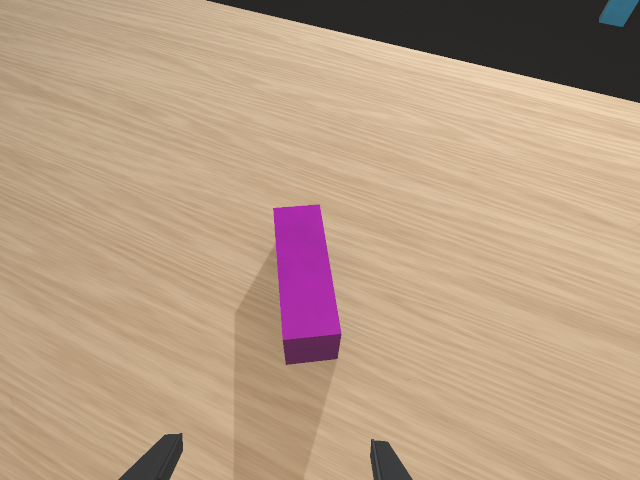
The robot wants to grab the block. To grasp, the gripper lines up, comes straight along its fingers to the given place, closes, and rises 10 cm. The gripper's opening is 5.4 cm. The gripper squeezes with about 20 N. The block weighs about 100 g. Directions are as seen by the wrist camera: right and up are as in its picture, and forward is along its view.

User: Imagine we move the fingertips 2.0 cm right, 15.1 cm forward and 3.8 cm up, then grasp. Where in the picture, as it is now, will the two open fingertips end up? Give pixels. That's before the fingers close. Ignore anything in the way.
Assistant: (290, 269) and (371, 272)

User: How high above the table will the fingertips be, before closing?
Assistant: 1.5 cm

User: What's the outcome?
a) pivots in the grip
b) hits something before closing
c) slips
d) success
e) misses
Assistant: b
